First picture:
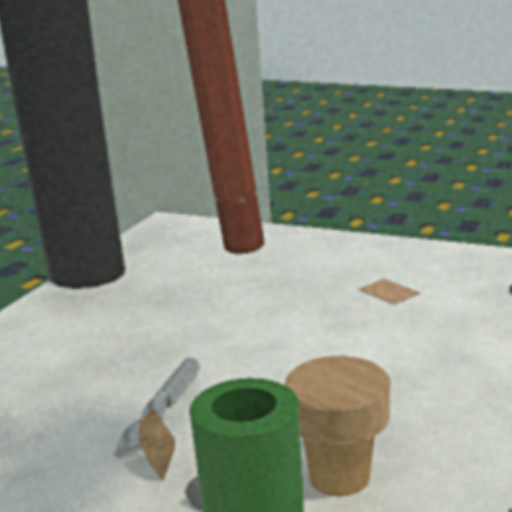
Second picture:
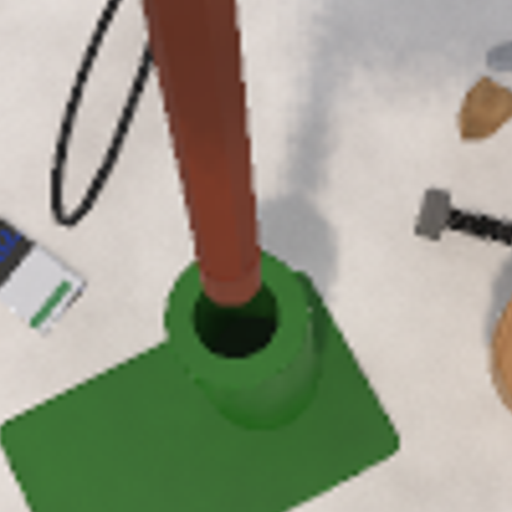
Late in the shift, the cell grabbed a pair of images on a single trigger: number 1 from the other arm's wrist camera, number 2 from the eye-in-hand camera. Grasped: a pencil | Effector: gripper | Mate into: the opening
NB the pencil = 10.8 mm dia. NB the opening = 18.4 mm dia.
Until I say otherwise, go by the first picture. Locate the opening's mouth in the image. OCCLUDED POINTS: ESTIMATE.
(244, 404)

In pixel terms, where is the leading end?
(245, 249)

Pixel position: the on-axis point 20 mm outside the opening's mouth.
(238, 341)

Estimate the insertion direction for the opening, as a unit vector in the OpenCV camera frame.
[0.01, 0.87, 0.50]

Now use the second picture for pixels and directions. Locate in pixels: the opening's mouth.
(235, 316)

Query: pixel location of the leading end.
(231, 278)

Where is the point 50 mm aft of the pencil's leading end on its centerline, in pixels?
(212, 154)

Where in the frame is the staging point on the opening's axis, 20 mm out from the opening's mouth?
(226, 295)

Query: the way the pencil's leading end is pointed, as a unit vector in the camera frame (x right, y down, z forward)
[0.13, 0.50, 0.86]

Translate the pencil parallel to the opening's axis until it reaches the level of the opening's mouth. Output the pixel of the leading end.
(252, 328)

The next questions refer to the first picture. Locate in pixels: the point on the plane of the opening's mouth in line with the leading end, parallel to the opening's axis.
(257, 399)

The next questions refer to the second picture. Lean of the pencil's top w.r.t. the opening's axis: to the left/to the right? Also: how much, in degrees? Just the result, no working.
right, 3°

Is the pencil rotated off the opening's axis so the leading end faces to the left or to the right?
left

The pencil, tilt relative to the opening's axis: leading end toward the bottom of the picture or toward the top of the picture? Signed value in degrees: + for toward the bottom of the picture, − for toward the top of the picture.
7

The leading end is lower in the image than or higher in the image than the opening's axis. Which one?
lower

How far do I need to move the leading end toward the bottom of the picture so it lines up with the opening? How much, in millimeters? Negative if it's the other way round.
-3

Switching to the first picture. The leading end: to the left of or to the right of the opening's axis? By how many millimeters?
right, 4 mm

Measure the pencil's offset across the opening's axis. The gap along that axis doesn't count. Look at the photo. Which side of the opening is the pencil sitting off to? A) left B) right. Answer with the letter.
B
